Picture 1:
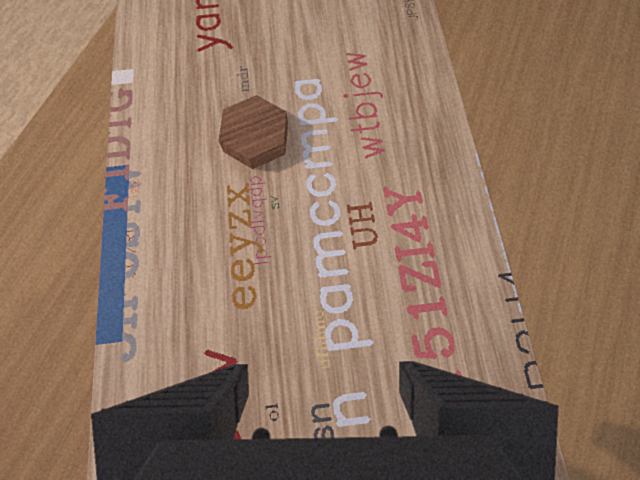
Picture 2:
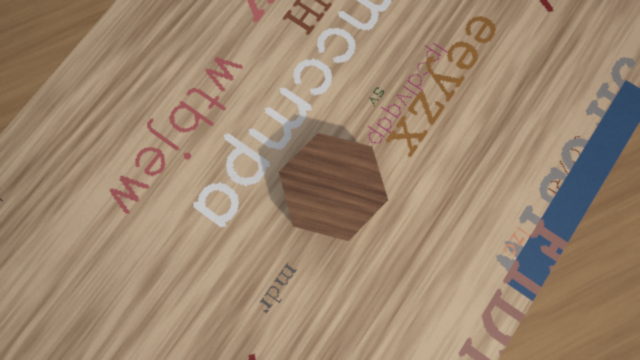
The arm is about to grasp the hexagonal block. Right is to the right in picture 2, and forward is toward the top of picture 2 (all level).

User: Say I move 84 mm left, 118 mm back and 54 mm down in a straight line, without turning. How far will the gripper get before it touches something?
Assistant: All the way
